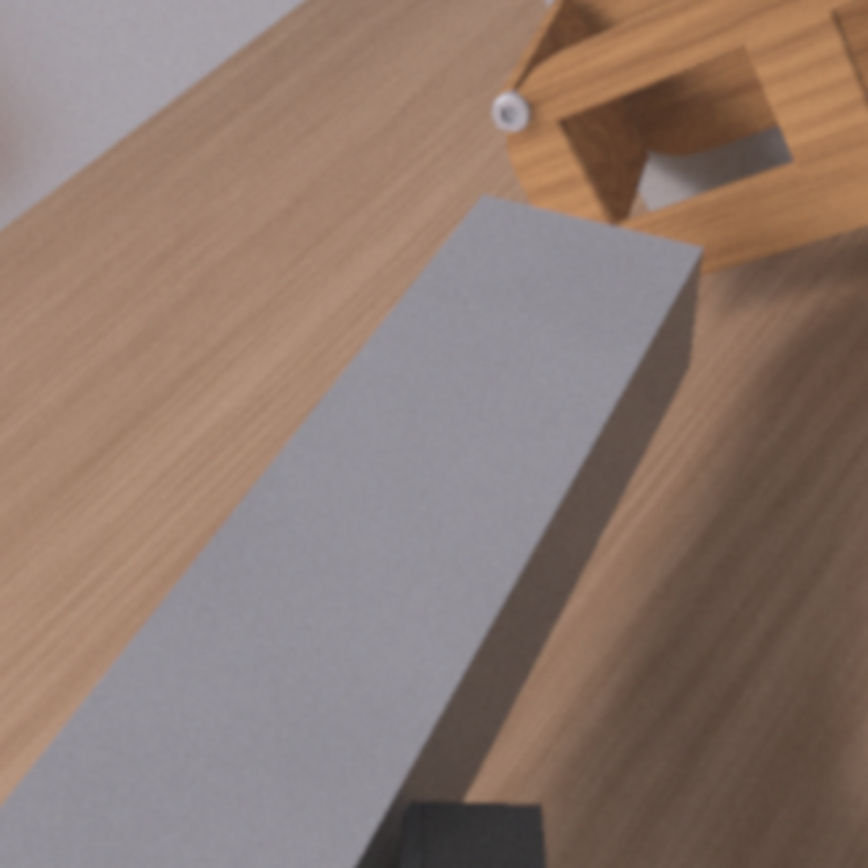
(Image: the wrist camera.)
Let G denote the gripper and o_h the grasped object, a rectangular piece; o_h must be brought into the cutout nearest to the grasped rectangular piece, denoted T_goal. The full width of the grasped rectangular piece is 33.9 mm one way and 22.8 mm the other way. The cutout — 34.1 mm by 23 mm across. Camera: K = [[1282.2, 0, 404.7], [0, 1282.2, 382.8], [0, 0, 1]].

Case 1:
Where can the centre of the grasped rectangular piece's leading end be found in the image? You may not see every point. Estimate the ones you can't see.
x=590, y=277
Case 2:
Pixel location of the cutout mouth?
x=675, y=144
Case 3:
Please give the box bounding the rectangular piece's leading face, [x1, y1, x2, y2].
[493, 198, 697, 354]
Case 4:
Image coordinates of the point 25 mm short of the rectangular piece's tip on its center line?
x=522, y=381
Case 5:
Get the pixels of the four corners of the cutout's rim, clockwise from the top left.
x=559, y=122, x=745, y=48, x=796, y=167, x=614, y=230
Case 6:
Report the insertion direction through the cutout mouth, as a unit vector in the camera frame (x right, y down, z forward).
[0.29, -0.58, 0.76]
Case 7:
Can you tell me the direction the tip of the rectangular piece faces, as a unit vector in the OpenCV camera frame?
[0.46, -0.63, 0.62]
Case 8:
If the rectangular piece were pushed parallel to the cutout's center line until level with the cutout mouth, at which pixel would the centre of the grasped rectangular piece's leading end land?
x=633, y=154
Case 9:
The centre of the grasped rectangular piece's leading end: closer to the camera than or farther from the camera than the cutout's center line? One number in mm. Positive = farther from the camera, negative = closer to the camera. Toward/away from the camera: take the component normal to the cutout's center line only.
4.1
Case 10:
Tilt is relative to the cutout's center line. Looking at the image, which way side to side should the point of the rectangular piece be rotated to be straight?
Left
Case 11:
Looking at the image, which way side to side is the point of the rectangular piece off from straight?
Right
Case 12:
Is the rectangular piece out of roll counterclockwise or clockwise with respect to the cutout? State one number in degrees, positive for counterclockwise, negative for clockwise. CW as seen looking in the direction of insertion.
-29.2
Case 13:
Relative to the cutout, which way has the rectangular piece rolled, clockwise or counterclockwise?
clockwise
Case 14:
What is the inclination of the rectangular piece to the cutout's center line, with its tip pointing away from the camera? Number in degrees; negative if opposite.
-8.9
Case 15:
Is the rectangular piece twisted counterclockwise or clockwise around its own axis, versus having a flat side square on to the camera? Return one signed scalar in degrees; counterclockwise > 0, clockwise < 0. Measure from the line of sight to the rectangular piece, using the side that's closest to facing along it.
23.4
